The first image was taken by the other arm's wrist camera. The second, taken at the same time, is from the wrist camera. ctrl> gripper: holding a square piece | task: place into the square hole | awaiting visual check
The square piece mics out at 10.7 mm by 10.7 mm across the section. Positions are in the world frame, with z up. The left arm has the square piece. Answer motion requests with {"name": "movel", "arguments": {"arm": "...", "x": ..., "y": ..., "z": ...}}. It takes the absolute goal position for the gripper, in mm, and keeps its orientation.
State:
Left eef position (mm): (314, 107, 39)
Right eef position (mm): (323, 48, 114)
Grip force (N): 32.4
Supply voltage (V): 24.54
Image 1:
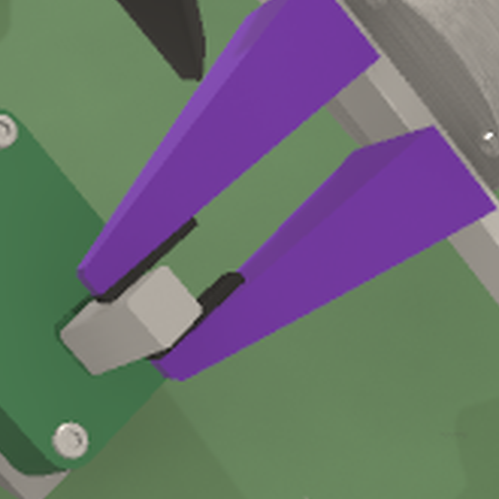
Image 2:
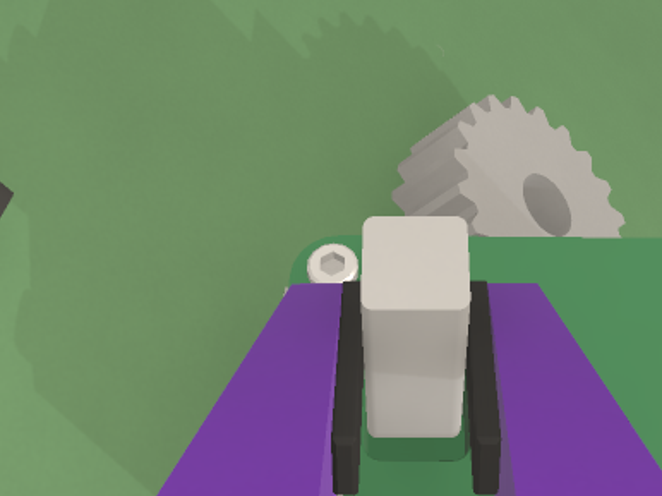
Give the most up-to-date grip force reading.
32.4 N
